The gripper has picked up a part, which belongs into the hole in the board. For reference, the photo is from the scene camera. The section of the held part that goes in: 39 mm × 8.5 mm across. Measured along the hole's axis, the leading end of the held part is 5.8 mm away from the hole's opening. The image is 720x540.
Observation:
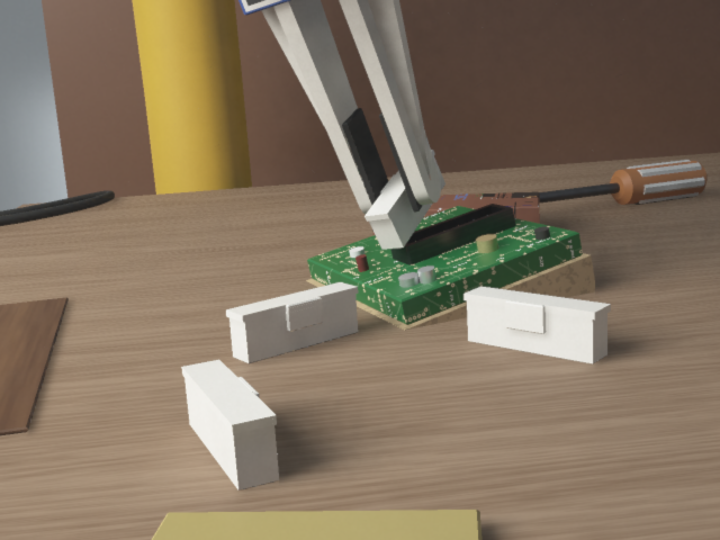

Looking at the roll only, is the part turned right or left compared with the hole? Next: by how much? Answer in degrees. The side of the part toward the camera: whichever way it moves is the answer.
right, 33 degrees

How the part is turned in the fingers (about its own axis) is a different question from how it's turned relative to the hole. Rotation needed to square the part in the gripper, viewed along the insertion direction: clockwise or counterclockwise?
Counterclockwise

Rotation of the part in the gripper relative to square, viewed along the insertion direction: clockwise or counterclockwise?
Clockwise

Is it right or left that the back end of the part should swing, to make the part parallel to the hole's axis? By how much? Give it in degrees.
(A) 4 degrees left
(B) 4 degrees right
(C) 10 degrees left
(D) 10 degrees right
D

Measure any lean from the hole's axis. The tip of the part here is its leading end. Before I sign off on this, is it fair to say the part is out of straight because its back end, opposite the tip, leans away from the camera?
No

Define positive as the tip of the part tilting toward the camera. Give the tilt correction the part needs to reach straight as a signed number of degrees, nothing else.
12
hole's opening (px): (451,224)
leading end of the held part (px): (415,216)
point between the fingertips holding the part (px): (404,206)
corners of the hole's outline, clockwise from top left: (396,239), (490,205), (505,208), (409,243)
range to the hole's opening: 32.4 cm
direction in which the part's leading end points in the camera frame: [0.39, 0.79, 0.46]
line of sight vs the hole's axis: 74 degrees
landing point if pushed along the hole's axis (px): (418,231)
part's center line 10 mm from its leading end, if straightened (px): (409,188)
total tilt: 16 degrees
